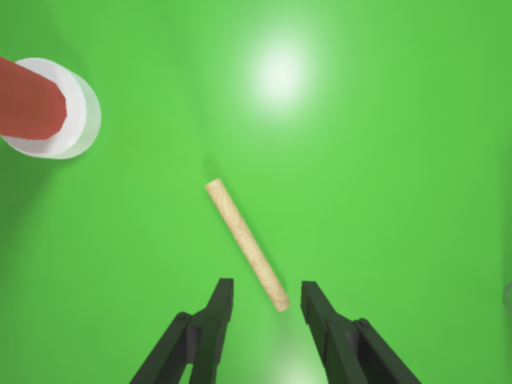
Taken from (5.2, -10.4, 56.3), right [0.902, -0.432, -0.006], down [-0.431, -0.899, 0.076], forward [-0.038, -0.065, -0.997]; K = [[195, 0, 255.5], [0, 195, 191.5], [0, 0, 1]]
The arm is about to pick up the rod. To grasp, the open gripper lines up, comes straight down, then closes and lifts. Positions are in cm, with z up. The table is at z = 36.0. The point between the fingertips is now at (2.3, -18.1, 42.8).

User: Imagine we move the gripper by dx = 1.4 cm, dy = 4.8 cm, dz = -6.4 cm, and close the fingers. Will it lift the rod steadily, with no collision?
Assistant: No.
